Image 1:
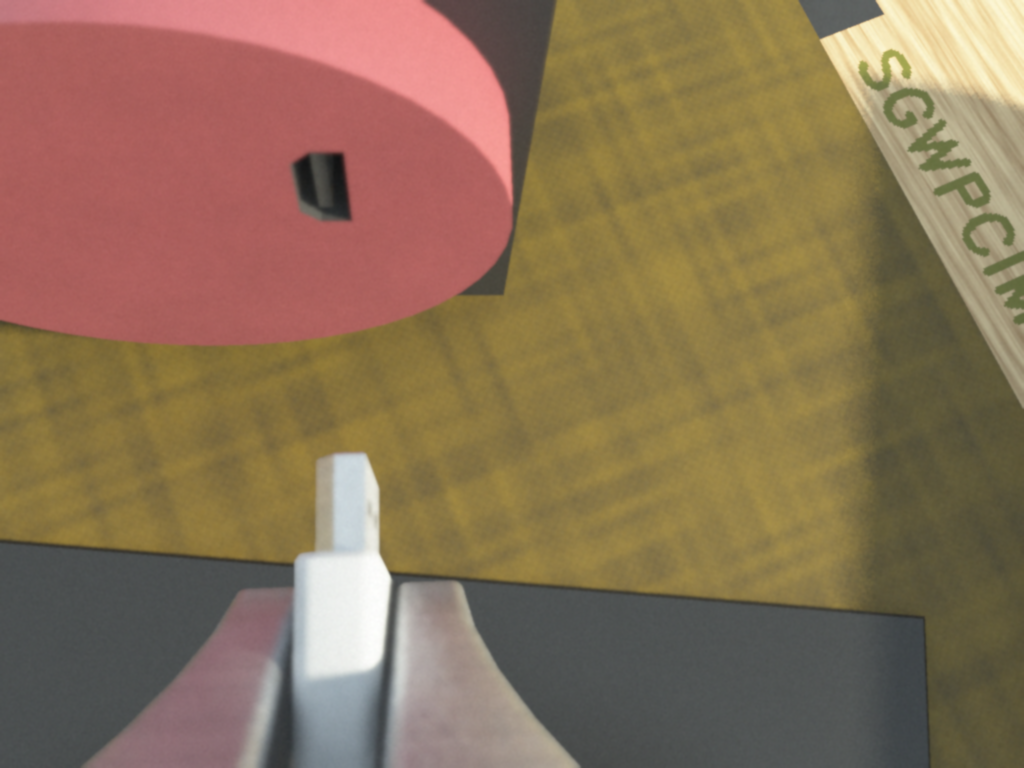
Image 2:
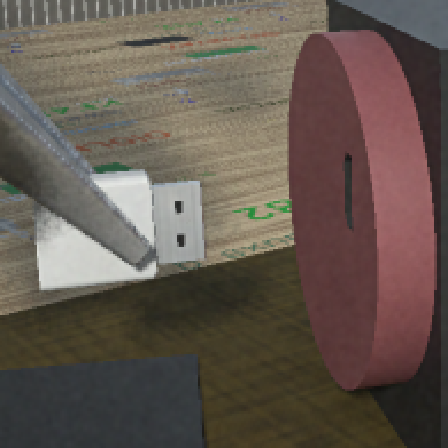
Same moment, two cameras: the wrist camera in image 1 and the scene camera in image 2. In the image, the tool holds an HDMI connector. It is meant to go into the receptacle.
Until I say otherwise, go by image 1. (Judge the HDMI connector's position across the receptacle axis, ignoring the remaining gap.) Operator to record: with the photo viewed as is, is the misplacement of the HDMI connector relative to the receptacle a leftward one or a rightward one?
Rightward
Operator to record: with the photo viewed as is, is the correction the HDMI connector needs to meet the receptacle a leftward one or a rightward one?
Leftward
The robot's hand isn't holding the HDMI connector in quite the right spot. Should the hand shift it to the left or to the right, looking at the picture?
It should shift it to the left.
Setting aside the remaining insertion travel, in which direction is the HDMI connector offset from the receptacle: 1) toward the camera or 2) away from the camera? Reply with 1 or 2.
2
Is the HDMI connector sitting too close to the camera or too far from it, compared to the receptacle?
Too far
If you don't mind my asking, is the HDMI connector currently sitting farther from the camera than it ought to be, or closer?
farther
